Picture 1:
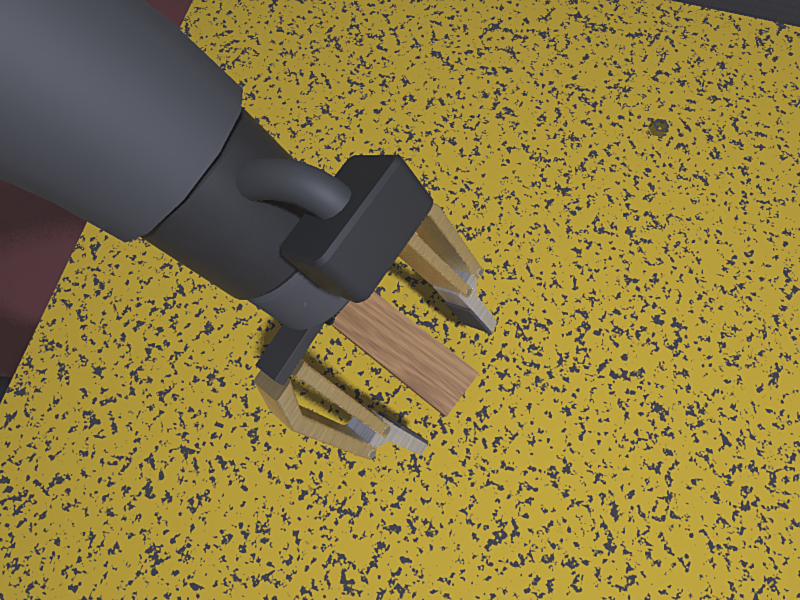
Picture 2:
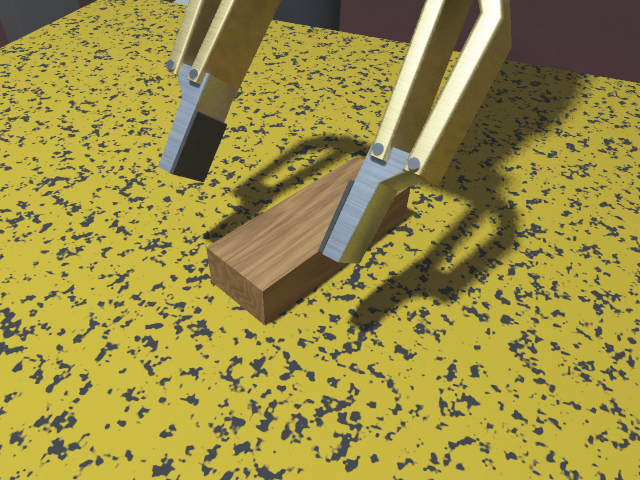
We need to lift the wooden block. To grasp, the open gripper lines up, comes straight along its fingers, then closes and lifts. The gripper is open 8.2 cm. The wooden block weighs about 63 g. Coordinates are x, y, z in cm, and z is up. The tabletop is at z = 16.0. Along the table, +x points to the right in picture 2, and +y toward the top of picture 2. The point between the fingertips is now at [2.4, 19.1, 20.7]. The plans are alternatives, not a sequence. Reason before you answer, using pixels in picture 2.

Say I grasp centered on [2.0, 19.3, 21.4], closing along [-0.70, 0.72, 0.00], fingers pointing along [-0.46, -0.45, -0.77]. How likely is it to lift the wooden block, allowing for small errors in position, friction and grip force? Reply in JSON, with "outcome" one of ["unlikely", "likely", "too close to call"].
Open fingertips: [191, 158] and [310, 245]
Their height above the table: 5.4 cm
Way in: clear.
Between the pads: nothing. They close 2.9 cm short of it.
Answer: {"outcome": "unlikely"}

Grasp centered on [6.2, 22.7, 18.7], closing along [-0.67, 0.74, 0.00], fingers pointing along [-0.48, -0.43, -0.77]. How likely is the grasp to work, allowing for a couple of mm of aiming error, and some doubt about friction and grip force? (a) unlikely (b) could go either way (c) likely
Open fingertips: [285, 164] and [393, 240]
Their height above the table: 2.7 cm
Way in: clear.
The fingers overlap it by 0.6 cm from their tips.
Width at the pads: 3.9 cm
Once gripped, the pads press on it about 5° from head-on.
Weight: about 63 g
Center of mass: [315, 231]
The pads can hold that.
Answer: c

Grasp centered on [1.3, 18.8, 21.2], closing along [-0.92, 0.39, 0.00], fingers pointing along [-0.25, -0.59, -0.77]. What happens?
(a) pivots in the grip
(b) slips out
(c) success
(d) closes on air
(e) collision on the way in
Open fingertips: [147, 182] and [313, 233]
Their height above the table: 5.2 cm
Way in: clear.
Between the pads: nothing. They close 2.8 cm short of it.
Answer: d

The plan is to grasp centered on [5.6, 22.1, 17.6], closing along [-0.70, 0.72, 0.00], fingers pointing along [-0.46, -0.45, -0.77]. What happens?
Open fingertips: [273, 188] and [383, 264]
Their height above the table: 1.6 cm
Way in: clear.
The fingers overlap it by 2.0 cm from their tips.
Width at the pads: 3.9 cm
Once gripped, the pads press on it head-on.
Weight: about 63 g
Center of mass: [315, 231]
The pads can hold that.
Answer: It's held firmly, and lifts cleanly.

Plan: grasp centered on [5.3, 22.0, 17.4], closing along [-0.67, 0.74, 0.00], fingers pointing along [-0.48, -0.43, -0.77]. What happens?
Open fingertips: [269, 189] and [373, 268]
Their height above the table: 1.4 cm
Way in: clear.
The fingers overlap it by 2.2 cm from their tips.
Width at the pads: 4.1 cm
Once gripped, the pads press on it head-on.
Weight: about 63 g
Center of mass: [315, 231]
The pads can hold that.
Answer: It's held firmly, and lifts cleanly.

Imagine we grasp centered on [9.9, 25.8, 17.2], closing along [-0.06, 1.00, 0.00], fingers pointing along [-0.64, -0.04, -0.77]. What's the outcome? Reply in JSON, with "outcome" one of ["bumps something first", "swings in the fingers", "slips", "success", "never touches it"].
Open fingertips: [386, 149] and [409, 235]
Their height above the table: 1.2 cm
Way in: clear.
The fingers overlap it by 1.1 cm from their tips.
They meet a corner or a slope.
That's too steep for friction to hold.
Answer: {"outcome": "slips"}
